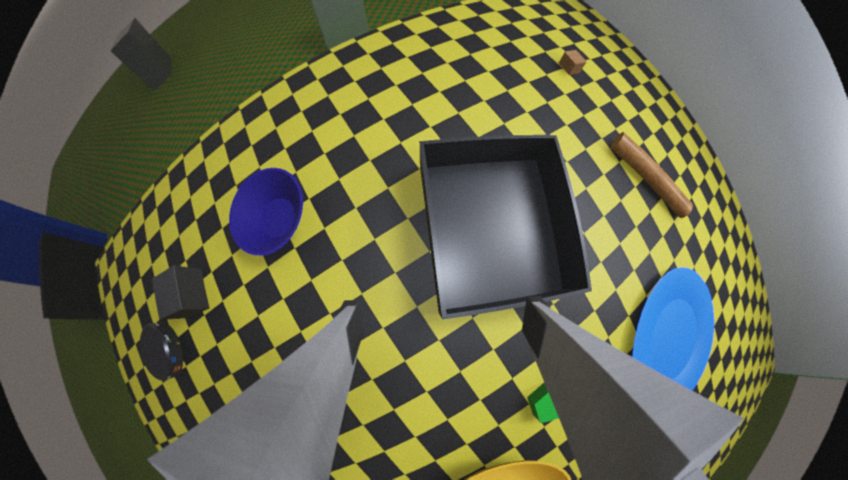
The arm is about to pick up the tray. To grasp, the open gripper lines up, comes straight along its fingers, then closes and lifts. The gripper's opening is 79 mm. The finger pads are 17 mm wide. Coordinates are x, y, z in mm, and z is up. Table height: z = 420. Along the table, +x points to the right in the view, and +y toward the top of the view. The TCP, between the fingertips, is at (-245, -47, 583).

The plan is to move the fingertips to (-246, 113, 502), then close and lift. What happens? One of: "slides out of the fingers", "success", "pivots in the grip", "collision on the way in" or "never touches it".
never touches it

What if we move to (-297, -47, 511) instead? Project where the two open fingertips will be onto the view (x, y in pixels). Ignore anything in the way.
(317, 305) and (420, 307)

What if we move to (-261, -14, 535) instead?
(354, 261) and (473, 260)

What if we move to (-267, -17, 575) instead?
(326, 258) and (476, 257)

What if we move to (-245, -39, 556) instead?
(371, 299) and (507, 297)
